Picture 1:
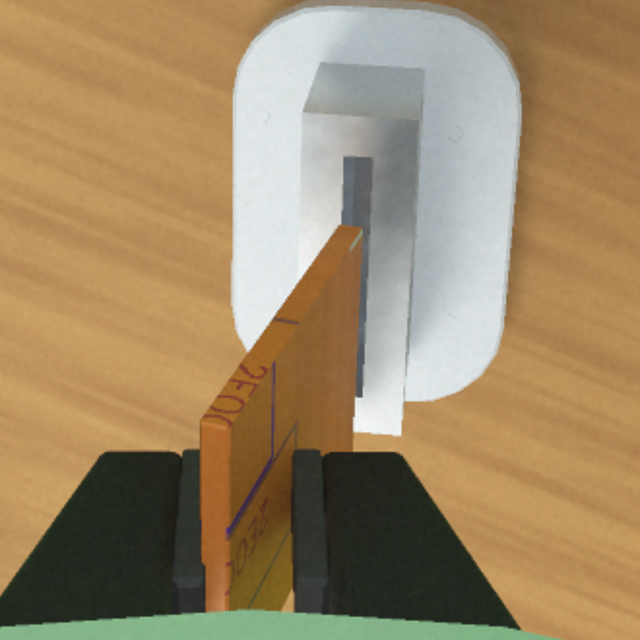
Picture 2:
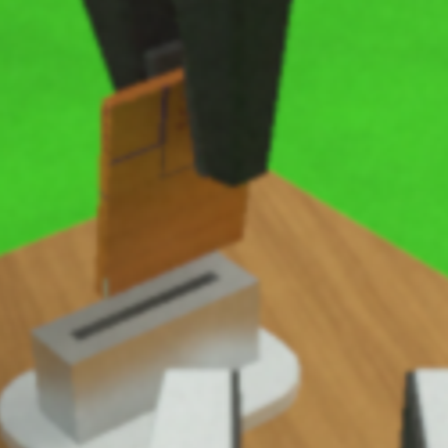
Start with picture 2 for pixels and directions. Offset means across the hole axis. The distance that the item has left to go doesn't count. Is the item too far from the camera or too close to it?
Too far from the camera, by 2.3 mm.

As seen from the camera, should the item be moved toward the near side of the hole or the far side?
near

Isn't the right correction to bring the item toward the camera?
Yes

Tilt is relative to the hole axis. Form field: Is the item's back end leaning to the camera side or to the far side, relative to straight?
The back end leans 9° to the camera side.

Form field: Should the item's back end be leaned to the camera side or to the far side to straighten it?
The back end should be leaned 9° to the far side.

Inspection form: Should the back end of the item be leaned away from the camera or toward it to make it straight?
The back end should be leaned 9° away from the camera.

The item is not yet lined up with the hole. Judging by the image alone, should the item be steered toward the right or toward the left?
Toward the left

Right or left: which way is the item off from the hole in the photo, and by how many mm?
Right, 3.5 mm

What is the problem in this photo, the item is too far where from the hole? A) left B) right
B

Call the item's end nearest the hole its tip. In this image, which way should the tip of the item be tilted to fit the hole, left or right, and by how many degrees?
Right, 6 degrees
